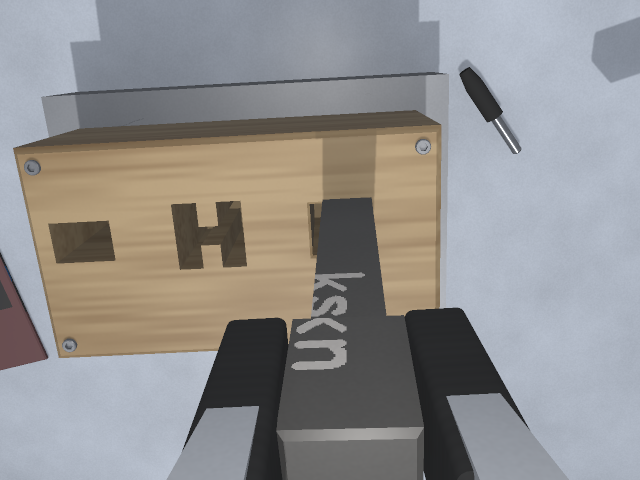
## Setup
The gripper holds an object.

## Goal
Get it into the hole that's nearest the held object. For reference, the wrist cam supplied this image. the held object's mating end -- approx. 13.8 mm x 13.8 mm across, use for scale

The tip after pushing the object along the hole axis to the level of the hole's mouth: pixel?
(347, 218)
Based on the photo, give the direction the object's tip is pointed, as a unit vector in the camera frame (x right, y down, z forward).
[0.04, -0.41, 0.91]
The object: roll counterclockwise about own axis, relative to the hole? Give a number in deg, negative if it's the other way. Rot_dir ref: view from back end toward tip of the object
1
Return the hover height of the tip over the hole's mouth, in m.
0.0023 m
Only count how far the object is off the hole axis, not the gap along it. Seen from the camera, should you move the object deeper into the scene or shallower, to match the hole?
Deeper
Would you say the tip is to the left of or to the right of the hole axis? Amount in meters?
Right, 0.0031 m
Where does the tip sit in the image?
(348, 221)
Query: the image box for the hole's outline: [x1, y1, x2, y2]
[309, 201, 365, 256]
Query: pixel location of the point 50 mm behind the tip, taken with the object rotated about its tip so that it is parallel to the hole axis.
(358, 289)
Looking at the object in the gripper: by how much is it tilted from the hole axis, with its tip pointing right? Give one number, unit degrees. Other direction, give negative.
3
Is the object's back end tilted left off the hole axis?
Yes
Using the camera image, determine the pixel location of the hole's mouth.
(338, 229)
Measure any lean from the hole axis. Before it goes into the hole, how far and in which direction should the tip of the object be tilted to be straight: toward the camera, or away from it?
7° away from the camera
